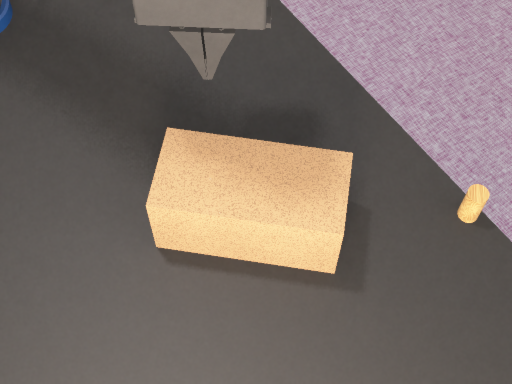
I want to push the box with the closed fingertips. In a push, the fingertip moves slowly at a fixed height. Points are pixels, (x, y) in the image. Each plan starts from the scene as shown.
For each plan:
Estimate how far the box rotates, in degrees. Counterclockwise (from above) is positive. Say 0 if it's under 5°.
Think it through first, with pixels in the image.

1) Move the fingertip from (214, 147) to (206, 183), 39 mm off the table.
Center of mass: (251, 201)
Looking along the push, its line passes 53 mm right of the center of mass.
Pushing on the right turns it counterclockwise.
Answer: 19

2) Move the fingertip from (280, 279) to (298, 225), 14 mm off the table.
Center of mass: (251, 201)
Looking along the push, its line passes 52 mm right of the center of mass.
Pushing on the right turns it counterclockwise.
Answer: 29
